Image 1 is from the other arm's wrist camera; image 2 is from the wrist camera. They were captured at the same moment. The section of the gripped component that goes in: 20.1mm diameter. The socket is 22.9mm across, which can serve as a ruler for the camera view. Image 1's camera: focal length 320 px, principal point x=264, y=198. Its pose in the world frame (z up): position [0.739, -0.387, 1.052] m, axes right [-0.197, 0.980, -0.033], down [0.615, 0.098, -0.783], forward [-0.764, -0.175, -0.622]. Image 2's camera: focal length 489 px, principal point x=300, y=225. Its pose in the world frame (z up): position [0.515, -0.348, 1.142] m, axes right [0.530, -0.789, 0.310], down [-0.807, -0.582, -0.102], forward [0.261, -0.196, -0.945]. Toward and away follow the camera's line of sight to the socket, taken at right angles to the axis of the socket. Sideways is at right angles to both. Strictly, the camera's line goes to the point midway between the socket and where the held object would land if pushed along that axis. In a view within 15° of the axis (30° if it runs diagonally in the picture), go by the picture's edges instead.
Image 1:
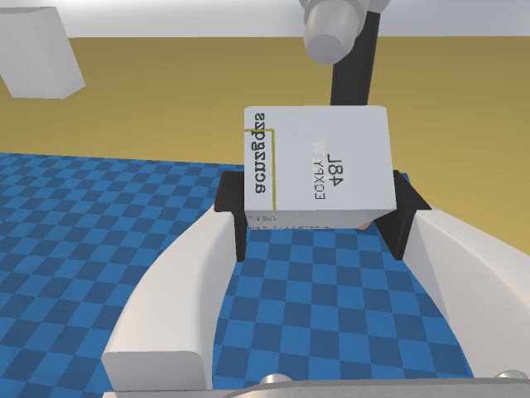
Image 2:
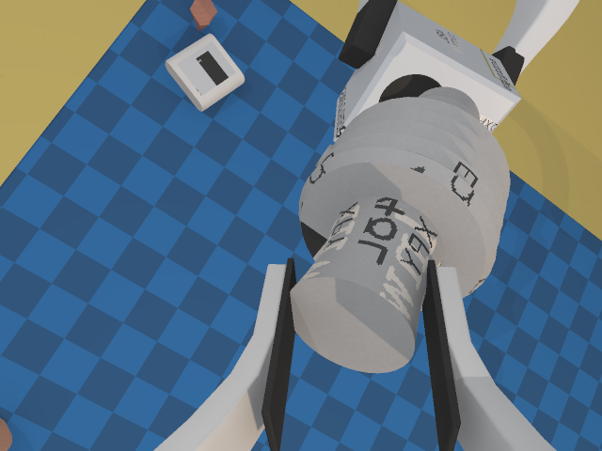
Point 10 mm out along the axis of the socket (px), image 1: x=323, y=105

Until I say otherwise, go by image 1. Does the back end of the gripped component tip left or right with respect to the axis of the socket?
Right

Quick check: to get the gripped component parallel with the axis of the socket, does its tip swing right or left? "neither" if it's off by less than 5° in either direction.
Right

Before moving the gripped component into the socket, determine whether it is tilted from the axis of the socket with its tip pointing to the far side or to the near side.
Near side
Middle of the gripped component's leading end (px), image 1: x=325, y=50
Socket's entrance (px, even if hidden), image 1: x=325, y=128
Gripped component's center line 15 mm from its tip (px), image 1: x=332, y=23
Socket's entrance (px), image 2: x=412, y=106
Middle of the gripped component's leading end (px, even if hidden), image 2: x=447, y=110
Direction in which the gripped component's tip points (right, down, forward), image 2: [0.41, -0.60, 0.69]

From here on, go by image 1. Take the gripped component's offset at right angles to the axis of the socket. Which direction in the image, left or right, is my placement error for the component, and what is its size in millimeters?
Right, 1.9 mm
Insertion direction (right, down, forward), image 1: [0.01, 0.98, -0.22]
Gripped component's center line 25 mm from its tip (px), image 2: x=428, y=151
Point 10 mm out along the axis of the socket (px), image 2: x=414, y=119
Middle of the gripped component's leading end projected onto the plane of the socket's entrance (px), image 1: x=329, y=112
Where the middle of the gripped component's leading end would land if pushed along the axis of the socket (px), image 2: x=437, y=76

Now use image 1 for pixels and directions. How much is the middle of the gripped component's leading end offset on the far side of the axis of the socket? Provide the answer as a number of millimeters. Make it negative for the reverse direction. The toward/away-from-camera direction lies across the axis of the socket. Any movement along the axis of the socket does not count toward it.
-13.4

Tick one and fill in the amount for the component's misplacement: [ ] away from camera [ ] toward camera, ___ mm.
Toward camera, 13.4 mm
